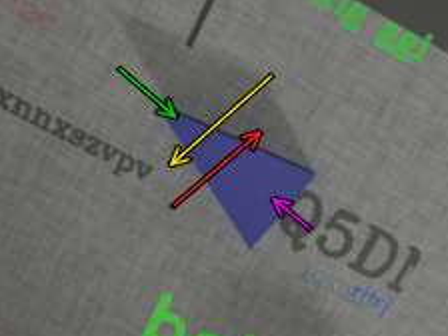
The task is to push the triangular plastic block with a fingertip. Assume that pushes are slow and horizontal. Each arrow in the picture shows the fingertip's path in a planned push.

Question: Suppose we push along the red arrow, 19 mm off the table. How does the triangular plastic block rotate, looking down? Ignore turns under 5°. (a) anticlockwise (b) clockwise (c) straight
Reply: b
